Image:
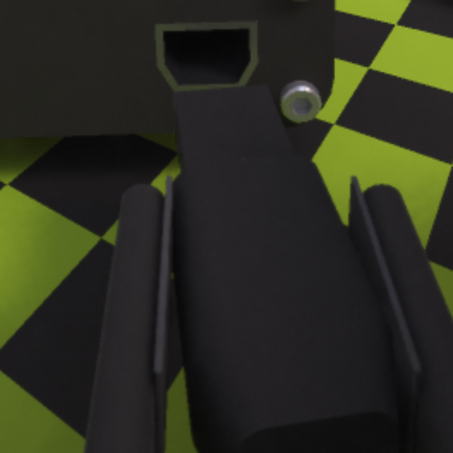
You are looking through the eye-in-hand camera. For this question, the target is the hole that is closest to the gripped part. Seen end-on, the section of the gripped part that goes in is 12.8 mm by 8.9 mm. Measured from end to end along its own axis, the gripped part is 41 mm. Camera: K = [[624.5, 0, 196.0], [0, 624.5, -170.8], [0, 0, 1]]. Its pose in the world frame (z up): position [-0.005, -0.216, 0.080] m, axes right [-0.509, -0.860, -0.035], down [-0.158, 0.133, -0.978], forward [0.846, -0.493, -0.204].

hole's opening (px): [207, 57]
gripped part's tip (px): [219, 116]
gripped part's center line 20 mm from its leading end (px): [252, 235]
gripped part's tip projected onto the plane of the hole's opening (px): [216, 63]
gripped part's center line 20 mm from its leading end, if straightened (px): [226, 239]

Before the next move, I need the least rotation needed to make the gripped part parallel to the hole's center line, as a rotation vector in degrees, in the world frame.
[0, -1, -8]

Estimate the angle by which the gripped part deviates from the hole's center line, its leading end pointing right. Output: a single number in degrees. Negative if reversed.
-8

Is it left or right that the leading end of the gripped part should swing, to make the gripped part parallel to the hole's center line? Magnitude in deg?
8 degrees right

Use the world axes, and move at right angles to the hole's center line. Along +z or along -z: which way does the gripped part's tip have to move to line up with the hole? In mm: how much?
1.1 mm +z

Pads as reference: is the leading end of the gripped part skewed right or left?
left

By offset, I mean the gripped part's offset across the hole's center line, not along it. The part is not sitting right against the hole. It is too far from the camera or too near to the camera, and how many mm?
Too far from the camera, by 1.2 mm.

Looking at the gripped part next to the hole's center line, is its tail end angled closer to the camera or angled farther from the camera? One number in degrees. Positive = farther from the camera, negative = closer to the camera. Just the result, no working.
-1

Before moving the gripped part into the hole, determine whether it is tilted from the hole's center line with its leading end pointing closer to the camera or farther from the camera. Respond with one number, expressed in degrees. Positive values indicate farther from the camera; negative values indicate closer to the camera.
1

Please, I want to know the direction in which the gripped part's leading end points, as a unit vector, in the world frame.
[0.92, -0.39, -0.01]
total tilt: 8 degrees
